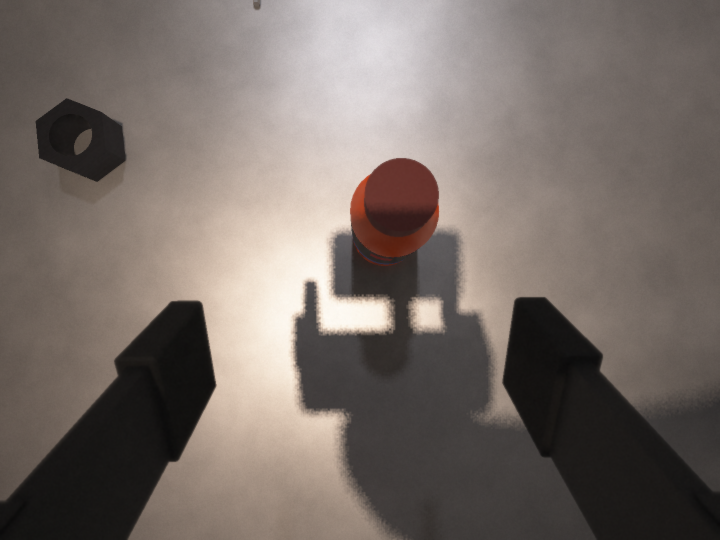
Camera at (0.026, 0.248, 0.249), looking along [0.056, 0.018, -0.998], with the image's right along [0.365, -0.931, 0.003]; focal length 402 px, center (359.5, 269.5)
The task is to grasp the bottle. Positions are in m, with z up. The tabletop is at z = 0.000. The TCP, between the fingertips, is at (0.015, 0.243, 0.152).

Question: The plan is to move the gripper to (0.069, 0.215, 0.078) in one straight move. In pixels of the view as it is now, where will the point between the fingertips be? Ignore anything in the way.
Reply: (465, 228)

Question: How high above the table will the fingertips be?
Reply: 0.078 m

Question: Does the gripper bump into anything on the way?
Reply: Yes

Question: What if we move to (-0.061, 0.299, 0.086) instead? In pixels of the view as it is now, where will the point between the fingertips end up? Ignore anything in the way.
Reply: (155, 452)

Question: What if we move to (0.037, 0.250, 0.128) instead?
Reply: (364, 259)

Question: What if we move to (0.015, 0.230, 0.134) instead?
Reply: (403, 353)

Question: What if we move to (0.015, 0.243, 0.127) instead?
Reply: (359, 333)

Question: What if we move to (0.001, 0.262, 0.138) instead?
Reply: (276, 359)

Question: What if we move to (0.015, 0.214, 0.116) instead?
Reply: (443, 363)
